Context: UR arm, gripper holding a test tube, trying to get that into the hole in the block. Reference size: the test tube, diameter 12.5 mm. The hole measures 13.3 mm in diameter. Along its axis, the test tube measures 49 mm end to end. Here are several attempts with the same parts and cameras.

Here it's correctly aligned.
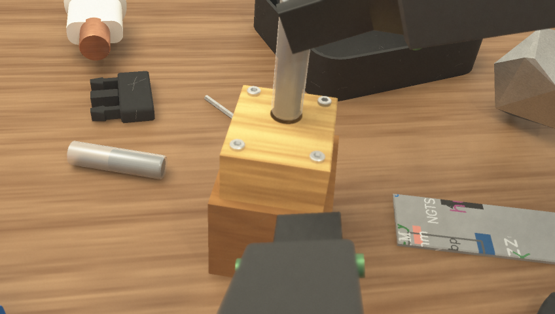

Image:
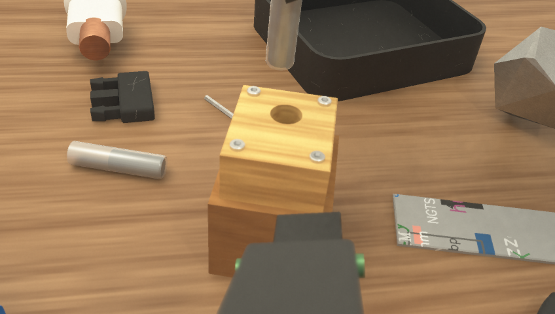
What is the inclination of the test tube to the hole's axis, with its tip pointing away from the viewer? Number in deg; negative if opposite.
1

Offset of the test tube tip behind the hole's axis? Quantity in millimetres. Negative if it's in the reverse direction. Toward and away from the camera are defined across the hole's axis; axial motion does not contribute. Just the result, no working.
28.9

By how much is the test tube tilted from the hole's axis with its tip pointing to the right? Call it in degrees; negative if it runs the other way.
-1

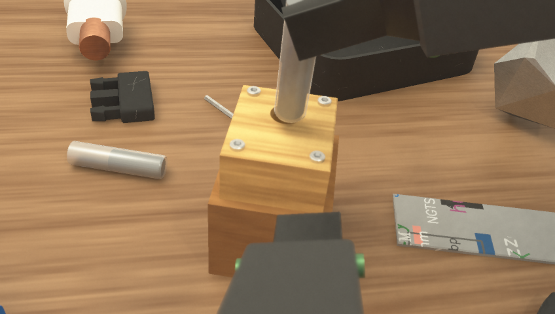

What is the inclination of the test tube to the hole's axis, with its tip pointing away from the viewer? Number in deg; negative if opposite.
7

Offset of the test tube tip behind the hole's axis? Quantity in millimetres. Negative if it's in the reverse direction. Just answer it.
-8.0

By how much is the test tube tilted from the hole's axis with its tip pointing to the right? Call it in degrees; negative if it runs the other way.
-1

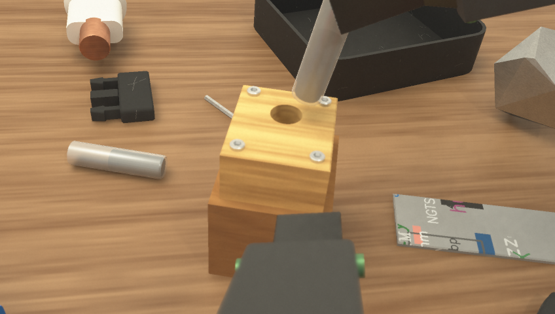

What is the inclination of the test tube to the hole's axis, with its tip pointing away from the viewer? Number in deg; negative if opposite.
-2

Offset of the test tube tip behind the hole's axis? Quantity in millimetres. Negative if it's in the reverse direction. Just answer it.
1.0

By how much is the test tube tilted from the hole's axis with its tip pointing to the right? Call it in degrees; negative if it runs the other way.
-11

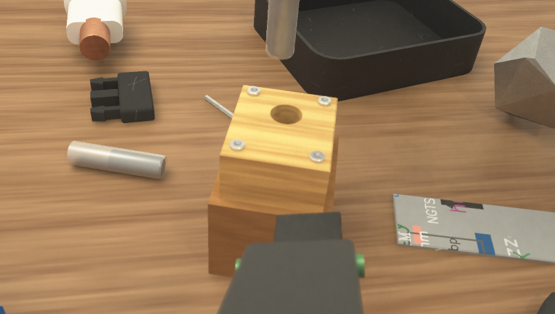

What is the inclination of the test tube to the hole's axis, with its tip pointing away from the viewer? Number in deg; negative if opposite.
-1

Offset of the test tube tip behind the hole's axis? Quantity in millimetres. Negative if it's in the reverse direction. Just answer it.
31.9

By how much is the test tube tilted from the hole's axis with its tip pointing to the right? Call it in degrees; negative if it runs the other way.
0

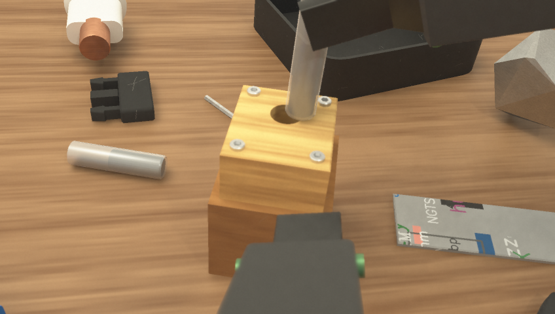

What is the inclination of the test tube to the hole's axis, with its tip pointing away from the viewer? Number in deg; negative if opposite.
-4

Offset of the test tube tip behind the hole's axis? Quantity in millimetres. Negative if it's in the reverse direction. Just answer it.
1.1

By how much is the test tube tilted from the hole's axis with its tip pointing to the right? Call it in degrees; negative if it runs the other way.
-2

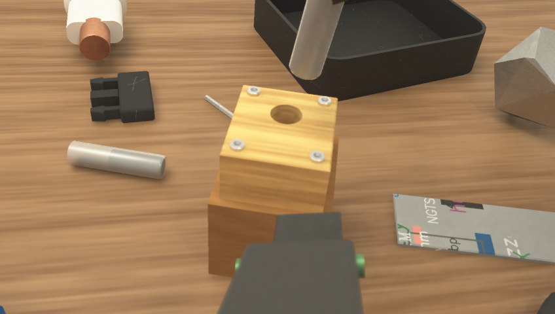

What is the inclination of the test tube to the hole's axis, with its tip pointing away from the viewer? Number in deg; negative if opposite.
3

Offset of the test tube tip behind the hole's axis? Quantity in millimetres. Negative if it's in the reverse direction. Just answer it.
-1.3

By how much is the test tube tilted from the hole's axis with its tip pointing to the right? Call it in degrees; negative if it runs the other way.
-8
